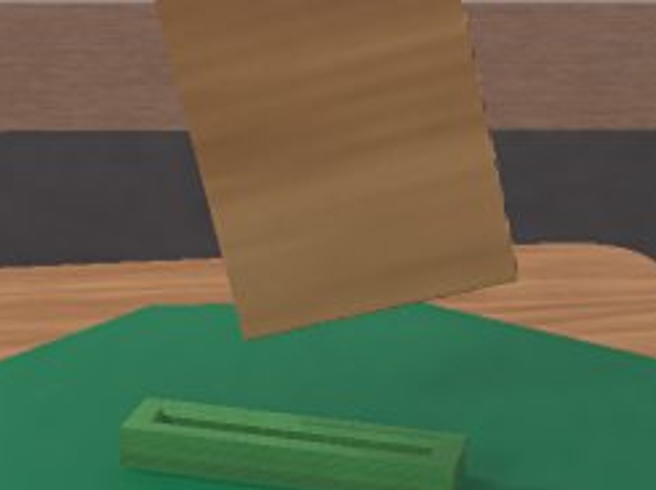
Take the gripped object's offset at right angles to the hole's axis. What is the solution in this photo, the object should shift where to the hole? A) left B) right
A

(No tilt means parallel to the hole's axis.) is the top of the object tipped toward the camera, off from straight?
no

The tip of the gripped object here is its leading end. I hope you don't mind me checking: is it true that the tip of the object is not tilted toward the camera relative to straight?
No

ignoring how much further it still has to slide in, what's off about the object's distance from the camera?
it's too far

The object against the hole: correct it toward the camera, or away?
toward the camera

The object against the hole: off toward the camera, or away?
away

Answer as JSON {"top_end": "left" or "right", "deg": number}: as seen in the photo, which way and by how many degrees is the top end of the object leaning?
{"top_end": "left", "deg": 17}

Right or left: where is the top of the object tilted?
left
